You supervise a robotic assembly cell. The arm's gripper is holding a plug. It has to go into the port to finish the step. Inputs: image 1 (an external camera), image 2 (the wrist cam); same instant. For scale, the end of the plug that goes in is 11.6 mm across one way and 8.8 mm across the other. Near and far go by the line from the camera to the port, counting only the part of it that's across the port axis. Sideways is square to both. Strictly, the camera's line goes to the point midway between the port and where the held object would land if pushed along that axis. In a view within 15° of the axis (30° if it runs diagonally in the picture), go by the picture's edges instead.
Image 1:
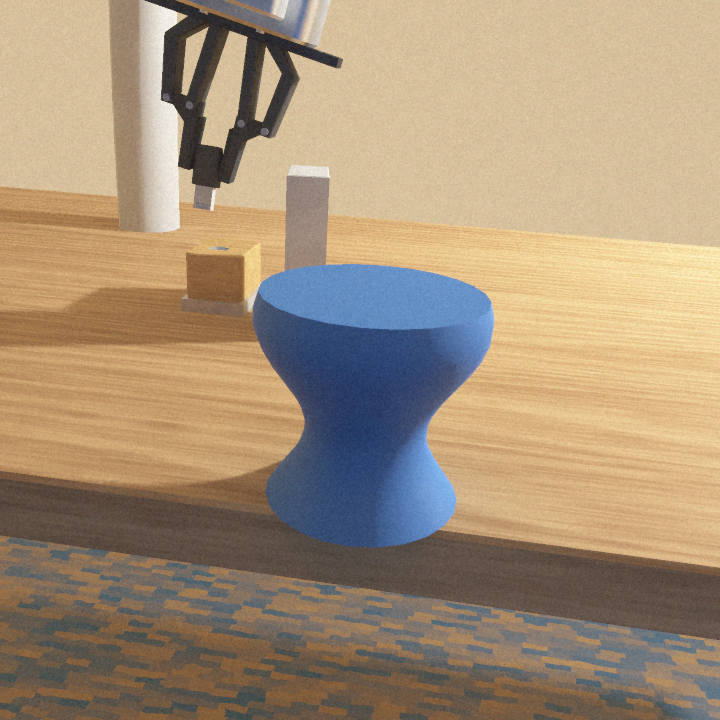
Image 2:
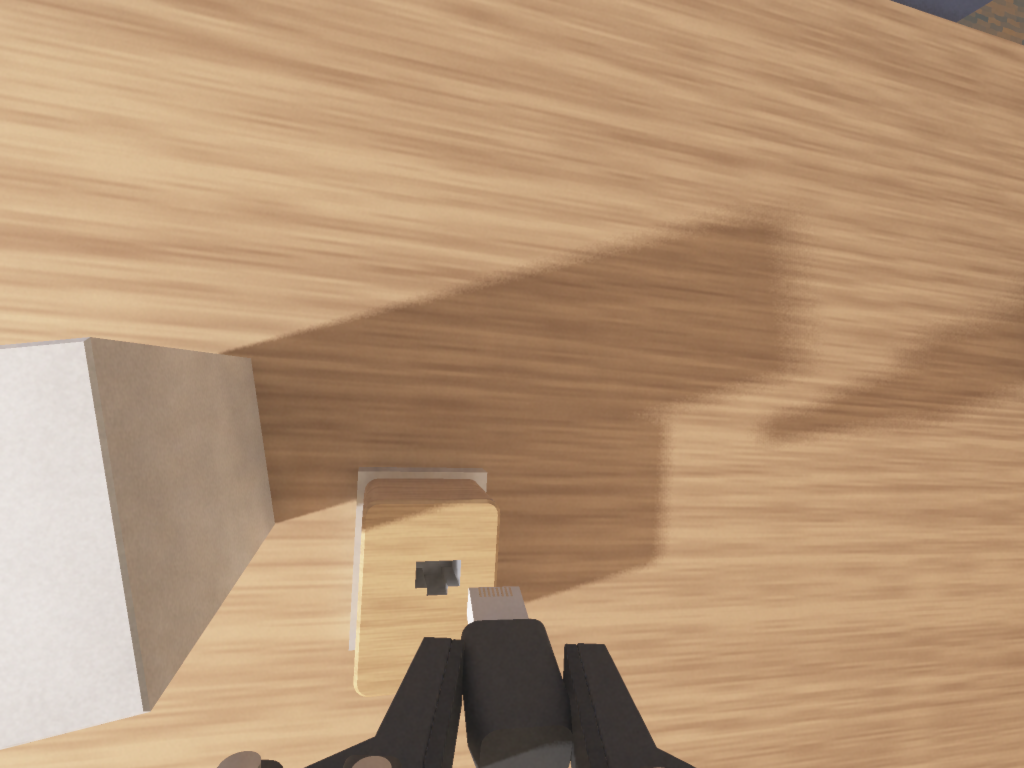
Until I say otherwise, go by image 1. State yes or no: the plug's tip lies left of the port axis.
yes
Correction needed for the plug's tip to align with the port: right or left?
right
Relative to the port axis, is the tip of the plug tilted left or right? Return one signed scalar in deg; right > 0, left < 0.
-8
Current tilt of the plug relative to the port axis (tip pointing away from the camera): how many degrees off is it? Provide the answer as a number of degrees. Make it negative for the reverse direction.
-9
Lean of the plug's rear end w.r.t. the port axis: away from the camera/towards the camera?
away
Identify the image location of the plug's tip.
(203, 209)
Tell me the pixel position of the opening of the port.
(219, 248)
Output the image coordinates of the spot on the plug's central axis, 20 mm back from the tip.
(206, 178)
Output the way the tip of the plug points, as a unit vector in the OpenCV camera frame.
[-0.16, 0.97, 0.18]
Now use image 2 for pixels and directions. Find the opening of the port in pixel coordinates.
(438, 573)
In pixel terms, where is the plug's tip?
(492, 599)
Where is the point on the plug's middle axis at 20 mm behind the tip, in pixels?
(506, 661)
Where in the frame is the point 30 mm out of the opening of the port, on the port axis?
(454, 625)
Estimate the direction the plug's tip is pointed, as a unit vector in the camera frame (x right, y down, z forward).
[-0.16, -0.20, 0.97]
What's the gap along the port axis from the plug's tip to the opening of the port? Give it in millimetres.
25.7 mm
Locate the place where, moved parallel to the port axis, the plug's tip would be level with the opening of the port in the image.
(472, 560)
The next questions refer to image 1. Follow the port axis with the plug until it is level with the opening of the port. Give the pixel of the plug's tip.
(203, 248)
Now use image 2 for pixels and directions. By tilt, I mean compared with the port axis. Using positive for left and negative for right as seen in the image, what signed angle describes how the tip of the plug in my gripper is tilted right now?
-9°
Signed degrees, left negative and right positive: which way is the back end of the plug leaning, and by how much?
-9°
